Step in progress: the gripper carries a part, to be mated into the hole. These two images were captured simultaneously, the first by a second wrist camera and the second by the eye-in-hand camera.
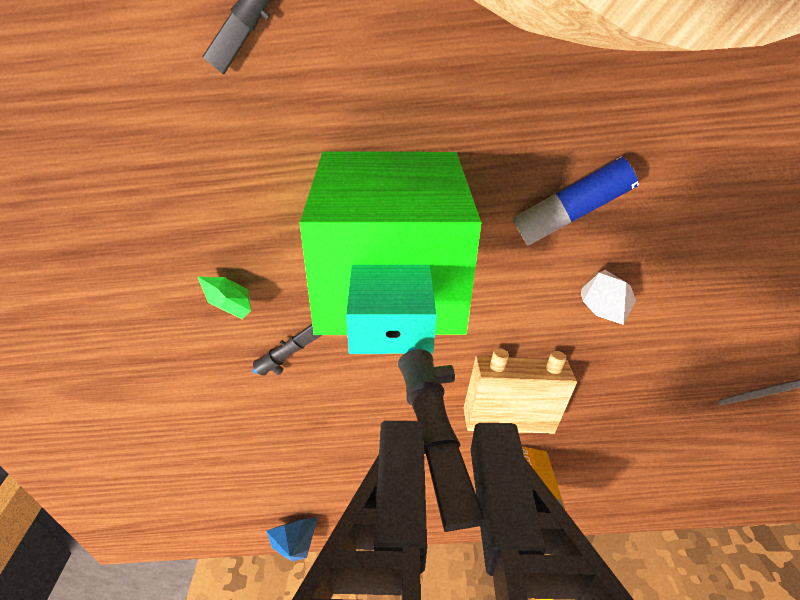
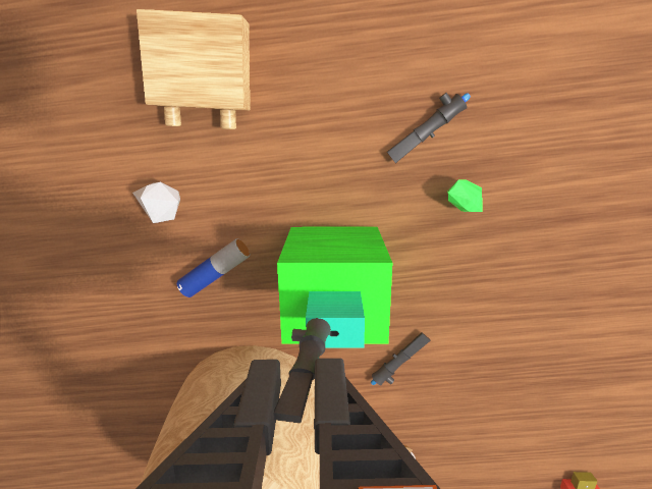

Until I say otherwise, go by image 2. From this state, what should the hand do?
Tilt the part's tail end 9 degrees to the right, pivoting on its tip. Move the part 5.8 mm to the right and 5.8 mm away from the viewer. Then guide it straight in.
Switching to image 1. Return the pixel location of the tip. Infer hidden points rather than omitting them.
(412, 350)
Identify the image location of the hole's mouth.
(393, 334)
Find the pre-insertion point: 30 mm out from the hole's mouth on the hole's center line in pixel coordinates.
(394, 416)
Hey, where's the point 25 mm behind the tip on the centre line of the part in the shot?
(431, 415)
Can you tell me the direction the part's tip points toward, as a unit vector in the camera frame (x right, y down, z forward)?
[-0.17, -0.58, 0.80]
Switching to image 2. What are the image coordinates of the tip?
(320, 322)
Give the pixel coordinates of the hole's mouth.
(334, 333)
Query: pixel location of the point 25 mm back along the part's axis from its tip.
(308, 357)
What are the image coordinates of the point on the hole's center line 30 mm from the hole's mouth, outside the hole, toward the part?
(334, 379)
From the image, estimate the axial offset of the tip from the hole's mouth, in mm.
0.4 mm
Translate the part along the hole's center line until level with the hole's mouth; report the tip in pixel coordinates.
(320, 321)
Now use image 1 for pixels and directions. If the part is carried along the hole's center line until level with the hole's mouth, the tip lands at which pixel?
(412, 349)
